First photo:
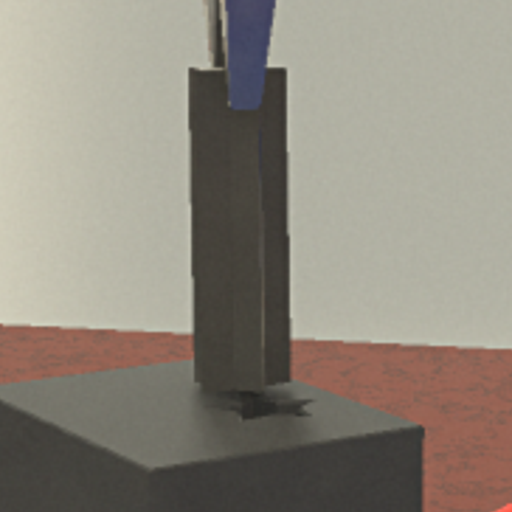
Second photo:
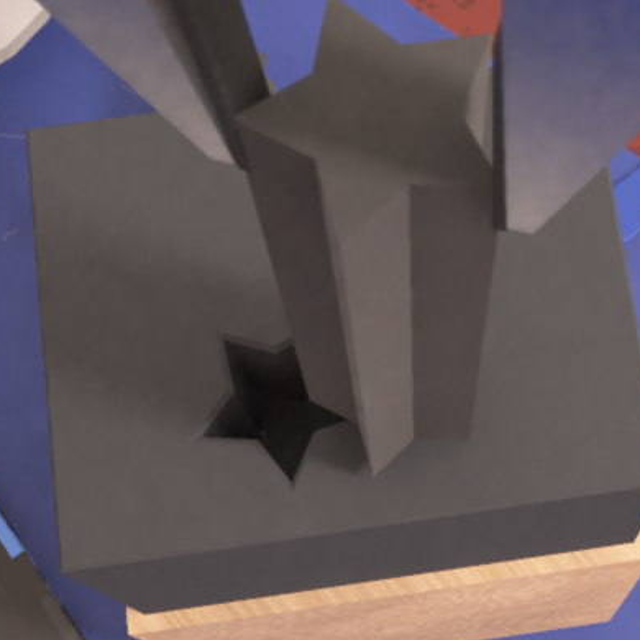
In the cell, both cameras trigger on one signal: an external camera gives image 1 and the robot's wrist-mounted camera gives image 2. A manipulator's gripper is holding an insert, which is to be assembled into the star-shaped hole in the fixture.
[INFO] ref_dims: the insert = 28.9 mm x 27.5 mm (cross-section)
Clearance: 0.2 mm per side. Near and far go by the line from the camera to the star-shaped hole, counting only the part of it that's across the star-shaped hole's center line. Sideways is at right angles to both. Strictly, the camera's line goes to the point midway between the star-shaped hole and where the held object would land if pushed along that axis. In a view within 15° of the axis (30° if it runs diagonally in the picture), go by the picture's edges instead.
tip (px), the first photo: (239, 384)
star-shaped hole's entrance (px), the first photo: (265, 406)
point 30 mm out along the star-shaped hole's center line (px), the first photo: (266, 302)
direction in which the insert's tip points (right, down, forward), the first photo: [0.01, 1.00, 0.05]
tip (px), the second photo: (396, 396)
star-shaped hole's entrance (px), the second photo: (280, 397)
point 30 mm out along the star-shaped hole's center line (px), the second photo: (247, 336)
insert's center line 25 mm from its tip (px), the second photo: (393, 346)
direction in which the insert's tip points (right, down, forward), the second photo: [-0.06, 0.21, 0.98]
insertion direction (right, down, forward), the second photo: [0.00, 0.21, 0.98]
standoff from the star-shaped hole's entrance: 1.9 mm
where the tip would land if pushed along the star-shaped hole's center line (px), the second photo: (397, 399)
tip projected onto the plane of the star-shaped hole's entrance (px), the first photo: (239, 391)

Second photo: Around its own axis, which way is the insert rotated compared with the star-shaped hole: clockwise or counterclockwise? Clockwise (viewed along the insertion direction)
clockwise

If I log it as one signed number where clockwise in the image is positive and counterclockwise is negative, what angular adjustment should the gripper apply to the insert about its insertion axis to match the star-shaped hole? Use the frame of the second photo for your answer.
-23°

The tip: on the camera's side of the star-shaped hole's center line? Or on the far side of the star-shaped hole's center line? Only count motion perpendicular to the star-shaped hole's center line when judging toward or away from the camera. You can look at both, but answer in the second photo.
camera's side

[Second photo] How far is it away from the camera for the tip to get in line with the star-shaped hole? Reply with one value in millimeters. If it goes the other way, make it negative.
8.2

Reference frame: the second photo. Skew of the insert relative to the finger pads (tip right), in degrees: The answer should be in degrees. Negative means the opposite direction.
-3
